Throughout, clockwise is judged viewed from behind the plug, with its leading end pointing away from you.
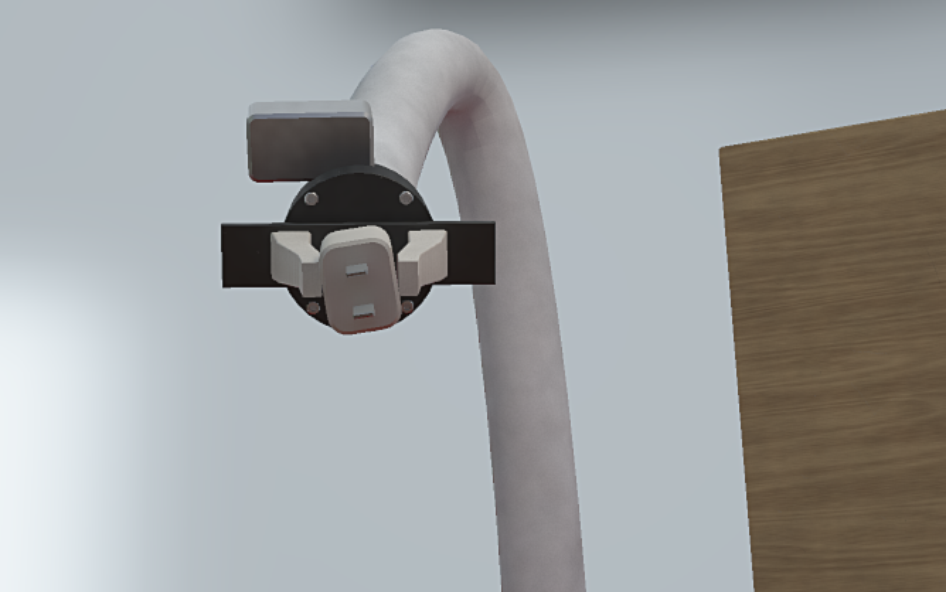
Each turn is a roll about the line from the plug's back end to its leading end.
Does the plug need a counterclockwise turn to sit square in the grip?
yes
